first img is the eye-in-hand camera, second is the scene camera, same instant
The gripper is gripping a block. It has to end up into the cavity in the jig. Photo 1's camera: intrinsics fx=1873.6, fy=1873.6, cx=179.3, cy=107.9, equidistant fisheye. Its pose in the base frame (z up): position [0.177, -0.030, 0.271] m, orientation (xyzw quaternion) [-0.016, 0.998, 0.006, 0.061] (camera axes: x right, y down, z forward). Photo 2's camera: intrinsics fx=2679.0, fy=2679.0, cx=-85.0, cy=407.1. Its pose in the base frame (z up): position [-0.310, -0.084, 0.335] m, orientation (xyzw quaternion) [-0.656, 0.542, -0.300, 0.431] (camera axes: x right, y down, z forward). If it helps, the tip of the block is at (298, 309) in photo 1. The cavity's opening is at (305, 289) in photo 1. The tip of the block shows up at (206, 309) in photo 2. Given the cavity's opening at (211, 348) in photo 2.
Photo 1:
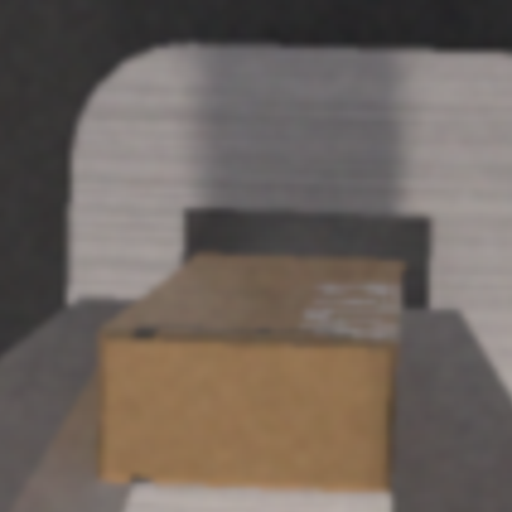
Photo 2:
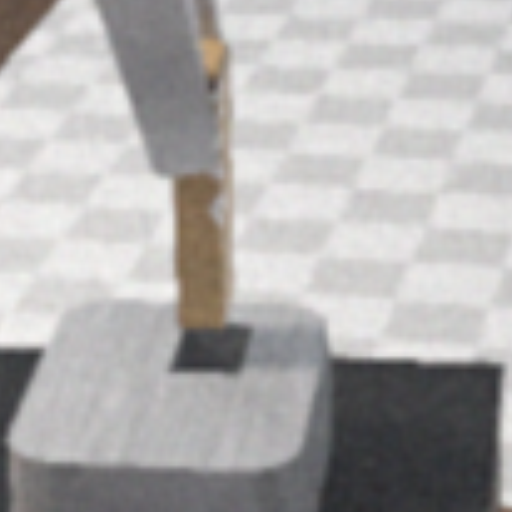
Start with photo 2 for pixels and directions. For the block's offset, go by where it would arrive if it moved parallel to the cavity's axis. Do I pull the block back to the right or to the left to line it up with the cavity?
right
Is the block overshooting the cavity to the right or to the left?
left
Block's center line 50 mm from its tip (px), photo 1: (251, 401)
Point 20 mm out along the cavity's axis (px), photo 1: (291, 314)
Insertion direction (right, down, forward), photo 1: [0.12, -0.01, 0.99]
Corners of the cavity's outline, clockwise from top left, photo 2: (184, 322), (254, 324), (240, 374), (167, 372)
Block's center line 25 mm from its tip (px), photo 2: (203, 196)
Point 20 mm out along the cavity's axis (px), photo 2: (209, 259)
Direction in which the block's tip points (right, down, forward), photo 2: [0.07, 0.89, 0.45]
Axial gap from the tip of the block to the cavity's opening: 8.7 mm
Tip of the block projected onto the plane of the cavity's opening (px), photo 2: (207, 347)
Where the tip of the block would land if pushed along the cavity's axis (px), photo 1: (304, 299)
